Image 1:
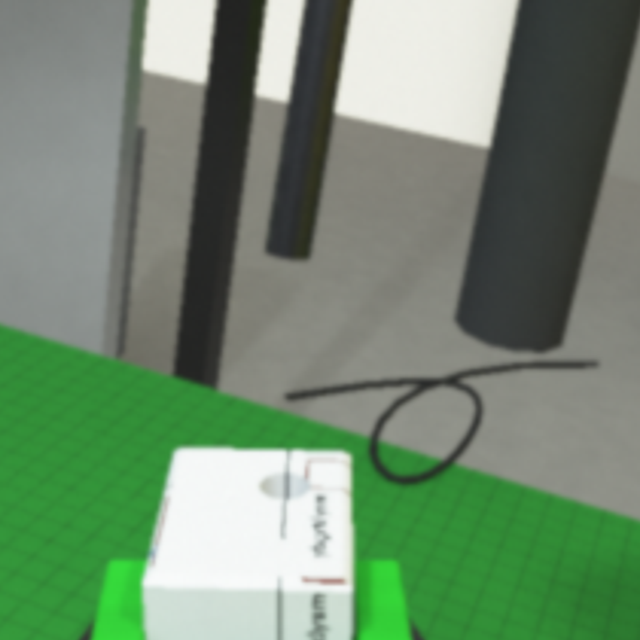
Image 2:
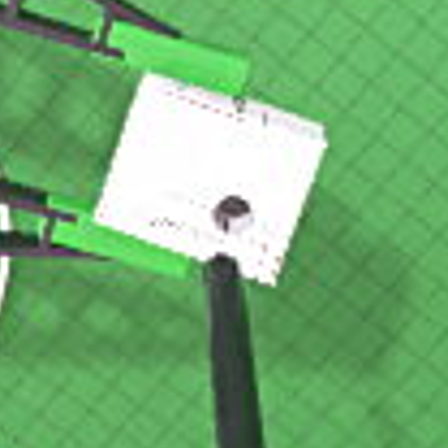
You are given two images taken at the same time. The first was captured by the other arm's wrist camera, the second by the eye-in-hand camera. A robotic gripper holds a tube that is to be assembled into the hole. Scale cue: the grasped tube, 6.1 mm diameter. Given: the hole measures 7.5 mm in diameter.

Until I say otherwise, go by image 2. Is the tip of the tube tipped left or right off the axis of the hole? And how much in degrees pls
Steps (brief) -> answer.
Tip at (222, 269)
30 mm back along its center line: (232, 366)
If it were straight, that would be at (214, 327)
The difference has a component of 17.8 px right
At about 7.37 px/mm, that's 17.8 / 7.37 = 2.4 mm
Its tail end leans asin(2.4 / 30) = 5° that way, so its tip points left
=> Left, 5 degrees
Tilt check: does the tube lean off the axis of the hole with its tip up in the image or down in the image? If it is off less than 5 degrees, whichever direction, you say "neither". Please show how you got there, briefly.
Tip at (222, 269)
30 mm back along its center line: (232, 366)
If it were straight, that would be at (214, 327)
The difference has a component of 40.4 px down in the image
At about 7.11 px/mm, that's 40.4 / 7.11 = 5.7 mm
Its tail end leans asin(5.7 / 30) = 11° that way, so its tip points up in the image
=> Up
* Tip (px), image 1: (287, 254)
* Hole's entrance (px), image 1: (284, 485)
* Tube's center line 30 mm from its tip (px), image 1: (325, 17)
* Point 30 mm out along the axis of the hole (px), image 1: (284, 289)
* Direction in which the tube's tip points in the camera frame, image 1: [-0.15, 0.95, 0.27]
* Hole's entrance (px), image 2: (233, 215)
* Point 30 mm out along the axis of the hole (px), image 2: (227, 260)
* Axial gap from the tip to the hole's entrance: 35.1 mm
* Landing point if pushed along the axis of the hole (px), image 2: (229, 216)
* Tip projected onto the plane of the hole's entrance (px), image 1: (287, 487)
